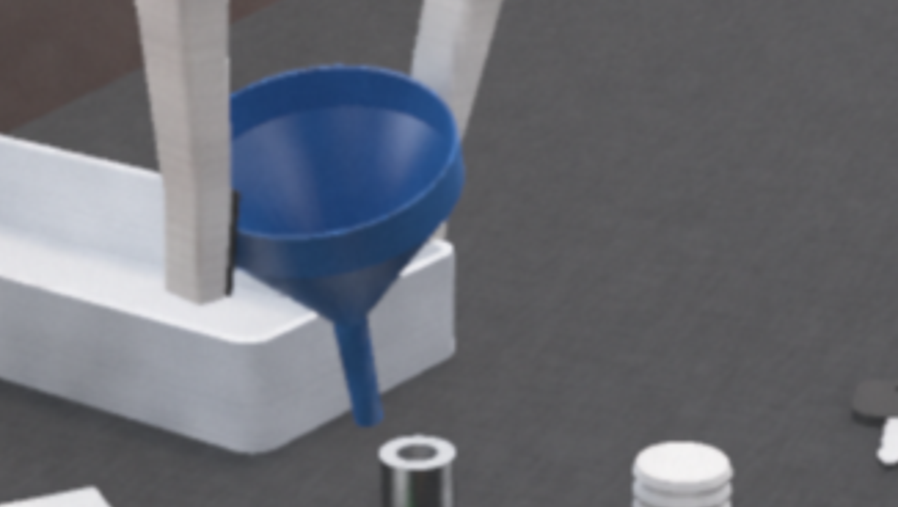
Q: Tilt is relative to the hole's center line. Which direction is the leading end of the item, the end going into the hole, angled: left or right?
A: right

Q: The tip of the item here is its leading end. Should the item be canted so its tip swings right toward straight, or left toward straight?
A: Left

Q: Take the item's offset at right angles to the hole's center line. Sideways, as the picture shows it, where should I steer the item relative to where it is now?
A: Further right

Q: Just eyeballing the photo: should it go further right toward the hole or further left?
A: It should go further right.

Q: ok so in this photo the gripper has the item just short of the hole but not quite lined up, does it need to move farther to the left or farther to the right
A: farther to the right

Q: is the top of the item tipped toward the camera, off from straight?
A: yes

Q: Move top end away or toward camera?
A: away

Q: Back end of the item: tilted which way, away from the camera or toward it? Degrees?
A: Toward the camera, 19°
